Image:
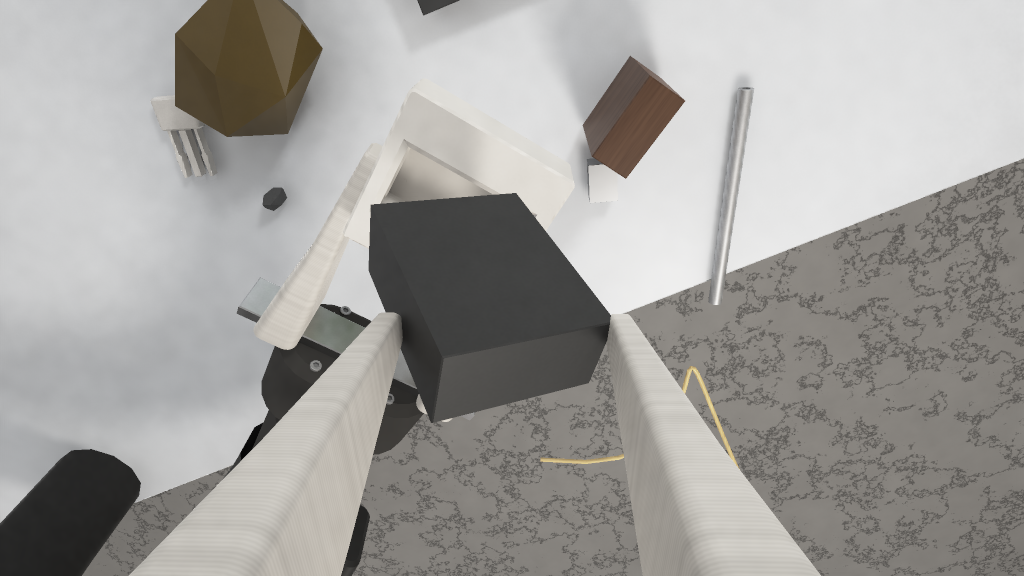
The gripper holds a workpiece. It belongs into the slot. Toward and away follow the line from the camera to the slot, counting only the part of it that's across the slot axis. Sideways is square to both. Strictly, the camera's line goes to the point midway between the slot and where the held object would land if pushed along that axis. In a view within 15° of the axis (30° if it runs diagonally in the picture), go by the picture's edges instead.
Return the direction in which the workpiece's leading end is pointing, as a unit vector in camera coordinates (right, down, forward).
[-0.41, -0.66, 0.63]
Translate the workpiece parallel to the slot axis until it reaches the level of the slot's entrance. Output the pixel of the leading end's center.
[453, 200]
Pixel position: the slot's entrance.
[452, 213]
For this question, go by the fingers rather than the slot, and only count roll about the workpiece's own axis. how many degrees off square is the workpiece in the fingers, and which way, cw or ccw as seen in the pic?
13° cw
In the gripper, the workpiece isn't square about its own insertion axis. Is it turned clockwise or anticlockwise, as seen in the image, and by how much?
clockwise, 13°
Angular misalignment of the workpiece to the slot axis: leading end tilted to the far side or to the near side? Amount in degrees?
7° to the near side
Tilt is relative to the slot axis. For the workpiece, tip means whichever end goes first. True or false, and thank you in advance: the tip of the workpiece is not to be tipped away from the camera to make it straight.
False
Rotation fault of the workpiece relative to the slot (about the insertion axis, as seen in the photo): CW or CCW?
CCW
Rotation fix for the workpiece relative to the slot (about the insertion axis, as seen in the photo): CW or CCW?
CW
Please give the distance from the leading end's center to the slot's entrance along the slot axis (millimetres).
24
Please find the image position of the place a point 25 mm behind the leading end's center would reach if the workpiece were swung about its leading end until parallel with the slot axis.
[428, 271]
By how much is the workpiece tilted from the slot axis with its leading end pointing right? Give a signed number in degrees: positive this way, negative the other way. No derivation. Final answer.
-30
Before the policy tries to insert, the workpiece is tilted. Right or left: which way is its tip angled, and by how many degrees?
Left, 30 degrees
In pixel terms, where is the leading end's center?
[442, 230]
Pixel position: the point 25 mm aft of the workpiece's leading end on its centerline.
[477, 290]
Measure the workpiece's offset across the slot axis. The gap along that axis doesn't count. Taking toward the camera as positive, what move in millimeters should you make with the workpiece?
-4 mm
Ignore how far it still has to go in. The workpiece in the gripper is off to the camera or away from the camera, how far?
To the camera, 4 mm.
